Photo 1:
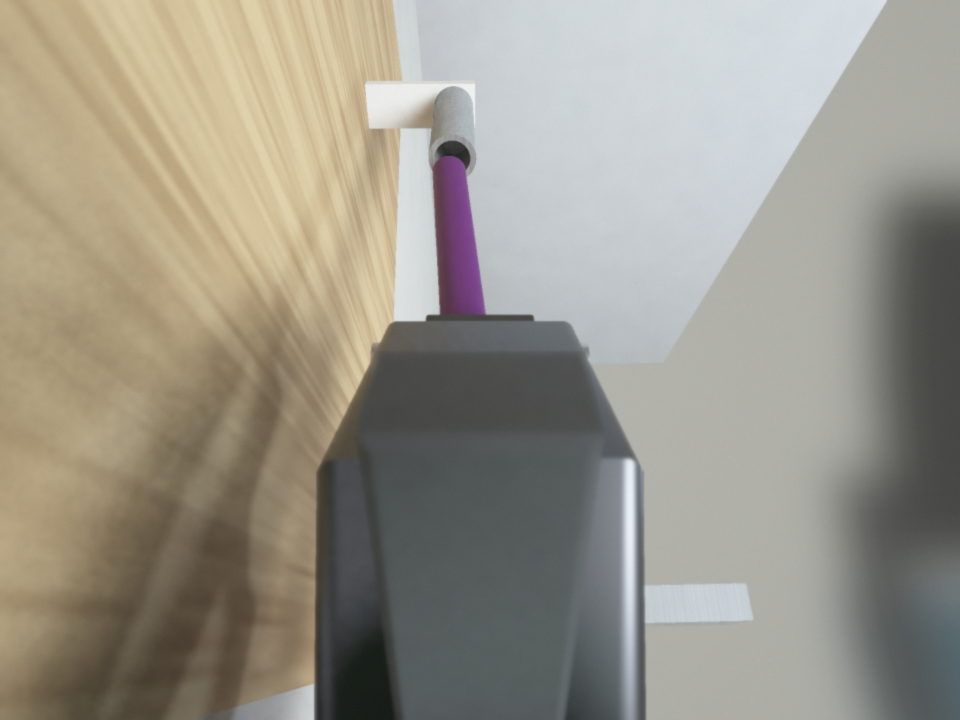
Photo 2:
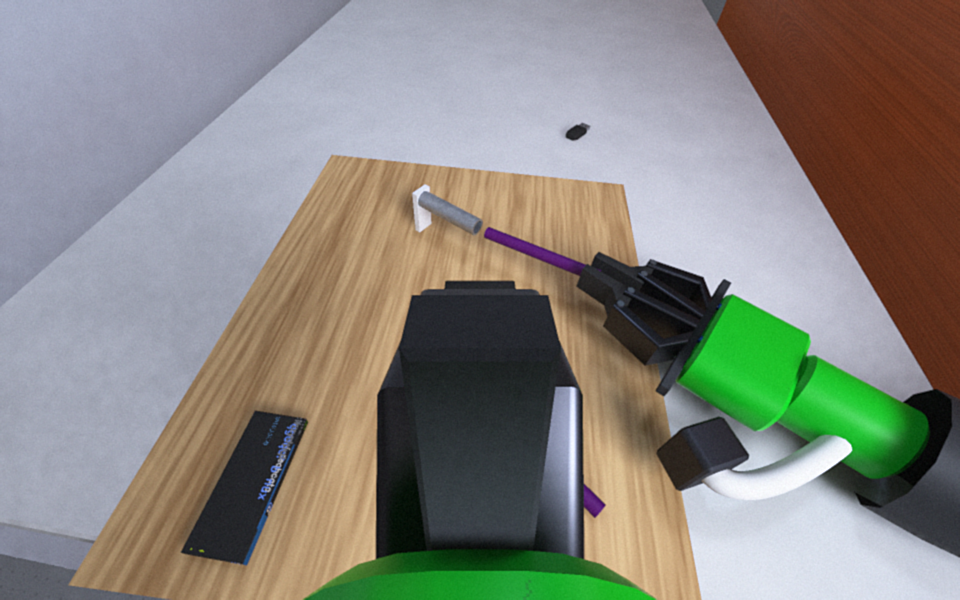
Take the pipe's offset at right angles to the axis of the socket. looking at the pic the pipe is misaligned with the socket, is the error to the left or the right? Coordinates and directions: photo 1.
to the left
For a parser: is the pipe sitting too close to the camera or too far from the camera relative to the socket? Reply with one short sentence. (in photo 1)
It is too far from the camera.
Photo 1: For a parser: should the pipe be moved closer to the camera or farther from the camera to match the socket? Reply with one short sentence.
It should be moved closer to the camera.
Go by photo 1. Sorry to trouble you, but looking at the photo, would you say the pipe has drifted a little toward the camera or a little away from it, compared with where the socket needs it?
away
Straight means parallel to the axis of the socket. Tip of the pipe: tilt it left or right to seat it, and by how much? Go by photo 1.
Right by 3°
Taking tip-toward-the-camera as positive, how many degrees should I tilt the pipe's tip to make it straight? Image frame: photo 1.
-5 degrees
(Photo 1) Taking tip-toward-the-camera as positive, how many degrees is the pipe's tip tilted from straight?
5 degrees
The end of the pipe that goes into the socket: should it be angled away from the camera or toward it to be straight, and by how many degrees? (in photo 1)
Away from the camera, 5°
